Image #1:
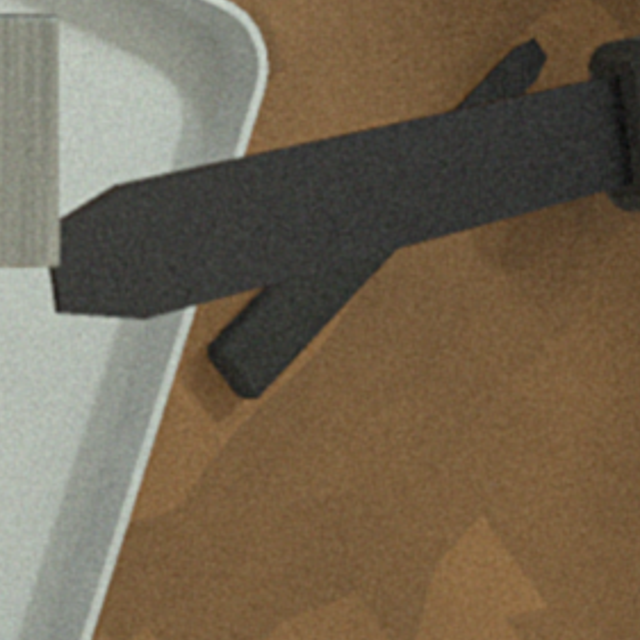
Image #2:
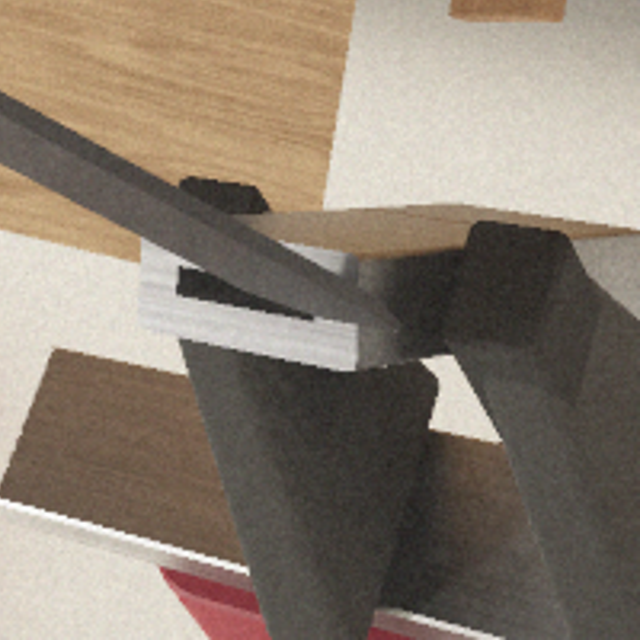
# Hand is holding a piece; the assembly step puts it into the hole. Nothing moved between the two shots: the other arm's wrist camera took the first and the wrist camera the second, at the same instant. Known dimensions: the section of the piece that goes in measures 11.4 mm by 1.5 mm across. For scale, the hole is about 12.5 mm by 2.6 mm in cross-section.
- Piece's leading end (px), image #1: (51, 271)
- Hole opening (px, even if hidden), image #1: (40, 140)
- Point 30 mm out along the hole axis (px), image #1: (382, 140)
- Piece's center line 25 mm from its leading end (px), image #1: (280, 214)
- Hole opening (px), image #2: (244, 293)
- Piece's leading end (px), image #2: (361, 321)
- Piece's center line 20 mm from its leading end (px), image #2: (223, 248)
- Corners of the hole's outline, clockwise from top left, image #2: (177, 265), (316, 290), (315, 322), (176, 295)
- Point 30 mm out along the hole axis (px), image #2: (68, 312)
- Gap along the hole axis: 0.8 mm
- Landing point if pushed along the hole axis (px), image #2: (365, 320)
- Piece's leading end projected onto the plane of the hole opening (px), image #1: (41, 271)
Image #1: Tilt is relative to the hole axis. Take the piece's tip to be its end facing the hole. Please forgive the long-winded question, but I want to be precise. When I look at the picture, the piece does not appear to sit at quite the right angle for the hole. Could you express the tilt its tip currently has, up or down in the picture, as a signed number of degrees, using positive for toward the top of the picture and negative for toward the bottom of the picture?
-10°
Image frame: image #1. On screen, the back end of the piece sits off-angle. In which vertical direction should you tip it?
Down
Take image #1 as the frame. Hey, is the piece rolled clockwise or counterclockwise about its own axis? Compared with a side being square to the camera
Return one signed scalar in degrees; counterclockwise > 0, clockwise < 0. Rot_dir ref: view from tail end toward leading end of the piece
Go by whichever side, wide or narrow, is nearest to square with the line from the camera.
11
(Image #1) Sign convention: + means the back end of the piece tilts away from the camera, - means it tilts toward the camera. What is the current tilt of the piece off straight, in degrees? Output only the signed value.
+18
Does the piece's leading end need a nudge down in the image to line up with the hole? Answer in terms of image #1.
No
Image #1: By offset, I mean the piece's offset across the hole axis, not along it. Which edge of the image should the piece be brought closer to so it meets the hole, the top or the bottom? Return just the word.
top
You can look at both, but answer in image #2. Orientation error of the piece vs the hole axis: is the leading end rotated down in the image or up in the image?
Down
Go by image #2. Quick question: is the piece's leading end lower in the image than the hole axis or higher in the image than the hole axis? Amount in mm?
3.4 mm lower
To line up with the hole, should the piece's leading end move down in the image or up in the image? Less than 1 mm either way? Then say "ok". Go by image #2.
Up
